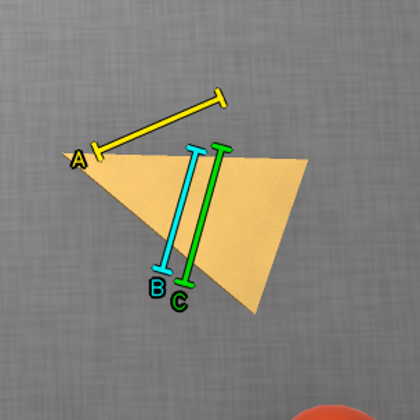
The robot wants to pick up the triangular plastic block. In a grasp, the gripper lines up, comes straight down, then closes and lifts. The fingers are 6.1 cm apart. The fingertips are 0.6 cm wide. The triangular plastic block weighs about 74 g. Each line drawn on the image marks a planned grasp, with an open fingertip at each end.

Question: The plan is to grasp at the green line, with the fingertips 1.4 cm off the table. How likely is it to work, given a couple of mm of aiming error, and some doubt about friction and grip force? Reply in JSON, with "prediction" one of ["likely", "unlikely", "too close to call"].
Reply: {"prediction": "likely"}
